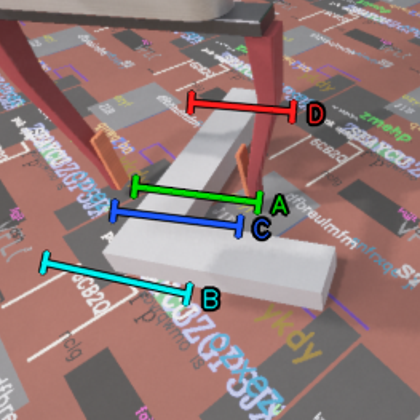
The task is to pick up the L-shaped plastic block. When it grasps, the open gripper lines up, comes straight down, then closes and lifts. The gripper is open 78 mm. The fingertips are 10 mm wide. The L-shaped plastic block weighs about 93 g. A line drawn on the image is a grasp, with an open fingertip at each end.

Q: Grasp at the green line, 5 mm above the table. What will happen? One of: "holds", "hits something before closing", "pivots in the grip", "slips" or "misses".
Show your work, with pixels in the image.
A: Open fingertips: (134, 186) and (258, 202)
Way in: clear.
The fingers overlap it by 10 mm from their tips.
Width at the pads: 27 mm
Once gripped, the pads press on it head-on.
Weight: about 93 g
Center of mass: (217, 194), 18 mm horizontally from the middle of where it's gripped
The pads can hold that.
Answer: holds
